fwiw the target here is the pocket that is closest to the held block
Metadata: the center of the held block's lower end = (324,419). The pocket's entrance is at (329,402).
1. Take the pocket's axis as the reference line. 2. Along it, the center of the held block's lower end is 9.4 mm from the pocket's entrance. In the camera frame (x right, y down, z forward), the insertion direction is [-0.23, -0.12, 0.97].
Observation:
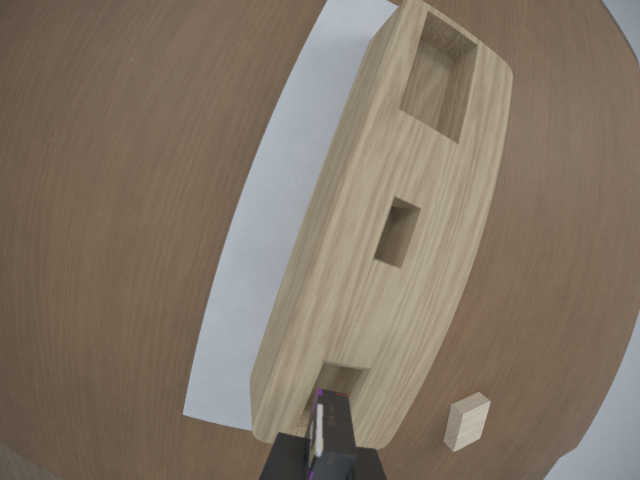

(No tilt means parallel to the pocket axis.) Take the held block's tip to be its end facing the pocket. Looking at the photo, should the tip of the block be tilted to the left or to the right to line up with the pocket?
To the left.
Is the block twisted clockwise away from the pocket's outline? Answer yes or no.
No
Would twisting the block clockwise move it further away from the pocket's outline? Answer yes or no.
No
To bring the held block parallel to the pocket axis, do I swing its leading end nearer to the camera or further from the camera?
Nearer
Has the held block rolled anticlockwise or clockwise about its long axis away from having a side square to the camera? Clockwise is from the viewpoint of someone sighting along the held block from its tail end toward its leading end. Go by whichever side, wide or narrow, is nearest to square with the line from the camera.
Clockwise
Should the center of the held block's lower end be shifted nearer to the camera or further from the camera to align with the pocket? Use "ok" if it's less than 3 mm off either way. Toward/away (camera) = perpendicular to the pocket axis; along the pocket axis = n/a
ok
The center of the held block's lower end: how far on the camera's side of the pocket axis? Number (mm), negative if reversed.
2
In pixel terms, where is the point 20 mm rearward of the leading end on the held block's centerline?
(323,454)
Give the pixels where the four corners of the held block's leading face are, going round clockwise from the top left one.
(320,389), (345,394), (327,445), (304,441)
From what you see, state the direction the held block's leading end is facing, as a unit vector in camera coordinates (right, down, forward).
[0.02, 0.00, 1.00]
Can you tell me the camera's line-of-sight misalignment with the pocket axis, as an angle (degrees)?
41
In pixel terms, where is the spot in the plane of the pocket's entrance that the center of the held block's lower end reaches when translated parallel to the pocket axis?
(318,404)
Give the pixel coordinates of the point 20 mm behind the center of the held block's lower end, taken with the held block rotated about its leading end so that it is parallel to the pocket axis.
(339,458)
